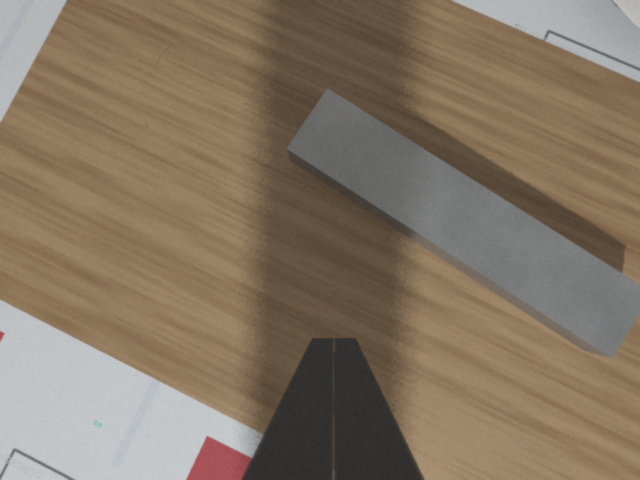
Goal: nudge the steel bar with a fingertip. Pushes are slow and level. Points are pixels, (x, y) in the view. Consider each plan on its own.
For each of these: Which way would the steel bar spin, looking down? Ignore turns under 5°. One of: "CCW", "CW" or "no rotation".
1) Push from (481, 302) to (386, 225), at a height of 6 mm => no rotation
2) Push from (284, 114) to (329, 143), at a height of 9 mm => no rotation
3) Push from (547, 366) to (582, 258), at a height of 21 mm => CCW
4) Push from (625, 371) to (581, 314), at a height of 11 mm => no rotation
